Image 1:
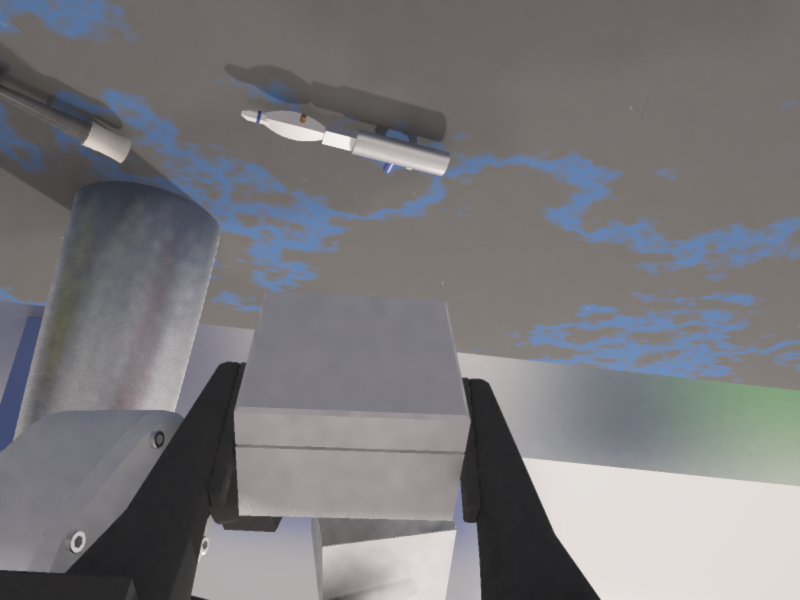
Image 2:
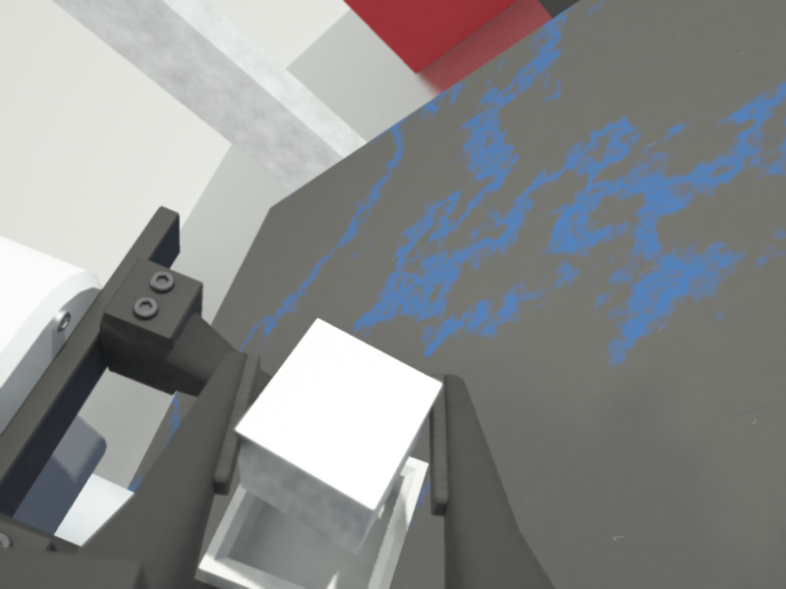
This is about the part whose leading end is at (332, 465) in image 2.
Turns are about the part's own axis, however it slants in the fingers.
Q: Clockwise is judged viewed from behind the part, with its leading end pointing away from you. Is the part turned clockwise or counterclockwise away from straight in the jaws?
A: Clockwise
